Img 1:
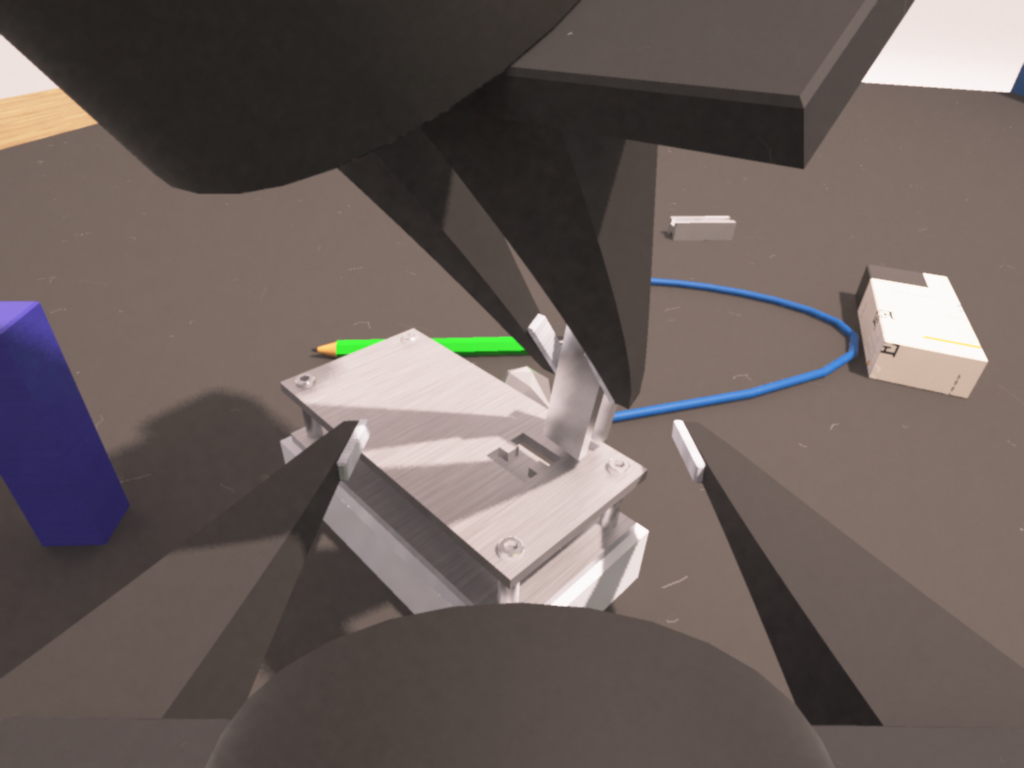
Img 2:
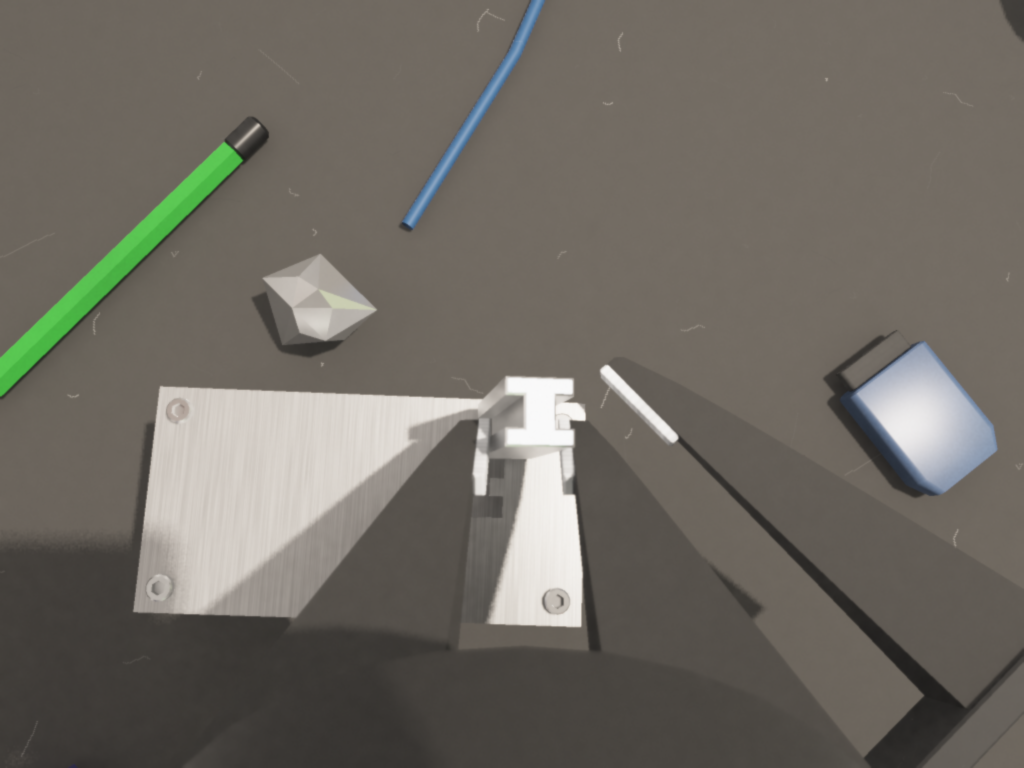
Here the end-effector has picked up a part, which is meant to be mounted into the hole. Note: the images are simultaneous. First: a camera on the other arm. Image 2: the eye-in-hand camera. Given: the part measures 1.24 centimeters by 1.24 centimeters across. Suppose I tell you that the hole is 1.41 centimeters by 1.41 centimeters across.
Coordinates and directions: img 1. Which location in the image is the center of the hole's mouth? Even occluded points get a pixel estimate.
(523, 456)
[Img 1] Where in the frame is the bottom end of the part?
(574, 437)
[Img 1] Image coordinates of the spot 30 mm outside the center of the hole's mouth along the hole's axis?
(529, 361)
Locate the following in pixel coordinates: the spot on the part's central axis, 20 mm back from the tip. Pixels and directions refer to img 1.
(589, 381)
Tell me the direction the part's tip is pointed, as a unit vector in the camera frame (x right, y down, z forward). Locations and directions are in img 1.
[-0.12, 0.76, 0.64]
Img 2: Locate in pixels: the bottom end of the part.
(504, 431)
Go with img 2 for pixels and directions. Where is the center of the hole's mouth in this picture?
(473, 486)
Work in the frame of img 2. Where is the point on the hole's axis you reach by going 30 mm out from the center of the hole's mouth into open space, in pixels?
(470, 482)
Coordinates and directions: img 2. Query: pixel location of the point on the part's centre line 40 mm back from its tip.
(537, 412)
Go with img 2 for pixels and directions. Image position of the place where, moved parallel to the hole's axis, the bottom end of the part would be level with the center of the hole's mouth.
(504, 433)
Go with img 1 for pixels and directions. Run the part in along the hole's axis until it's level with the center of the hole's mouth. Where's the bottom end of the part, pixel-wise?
(573, 447)
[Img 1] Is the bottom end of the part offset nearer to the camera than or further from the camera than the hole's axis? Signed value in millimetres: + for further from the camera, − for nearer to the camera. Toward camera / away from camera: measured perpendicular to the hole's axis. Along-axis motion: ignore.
+6
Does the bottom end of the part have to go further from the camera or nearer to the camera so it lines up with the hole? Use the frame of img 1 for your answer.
nearer
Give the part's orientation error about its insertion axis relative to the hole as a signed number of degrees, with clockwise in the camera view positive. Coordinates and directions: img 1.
-2°
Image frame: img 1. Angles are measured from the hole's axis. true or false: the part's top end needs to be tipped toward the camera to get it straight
false
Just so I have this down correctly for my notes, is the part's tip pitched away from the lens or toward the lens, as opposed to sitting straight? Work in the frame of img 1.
Away
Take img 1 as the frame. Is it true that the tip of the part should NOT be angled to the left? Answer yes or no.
yes
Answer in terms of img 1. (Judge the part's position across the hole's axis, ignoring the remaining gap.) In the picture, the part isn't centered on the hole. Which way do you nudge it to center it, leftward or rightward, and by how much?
Leftward, 13 mm
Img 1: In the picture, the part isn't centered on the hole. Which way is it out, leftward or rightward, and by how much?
Rightward, 13 mm
